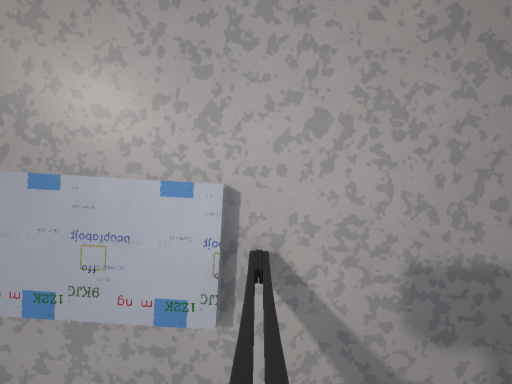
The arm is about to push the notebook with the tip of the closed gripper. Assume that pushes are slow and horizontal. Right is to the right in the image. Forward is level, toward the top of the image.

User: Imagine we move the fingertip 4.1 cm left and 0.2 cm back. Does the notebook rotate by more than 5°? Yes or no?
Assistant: No
